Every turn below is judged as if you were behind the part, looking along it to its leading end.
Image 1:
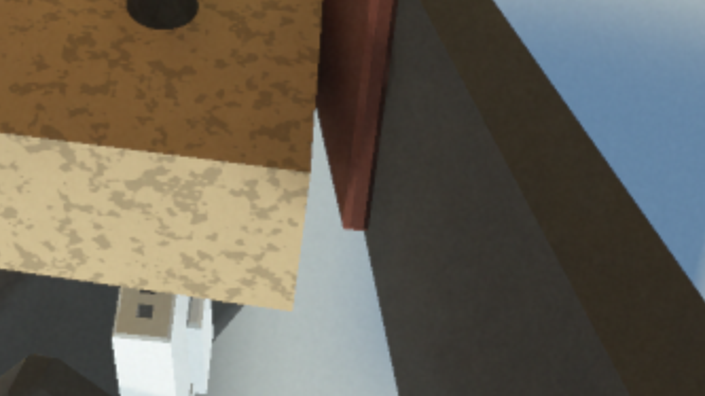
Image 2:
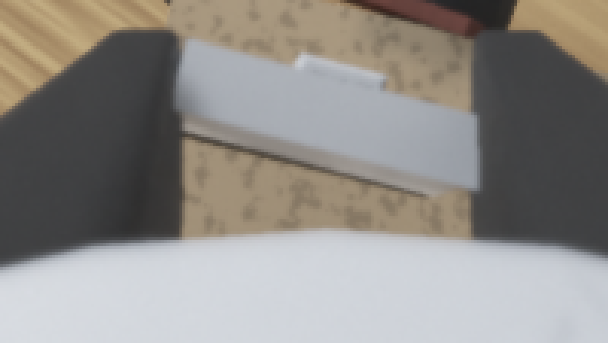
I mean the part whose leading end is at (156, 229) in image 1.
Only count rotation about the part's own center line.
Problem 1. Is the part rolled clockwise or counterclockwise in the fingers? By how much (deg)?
clockwise, 14.3 degrees
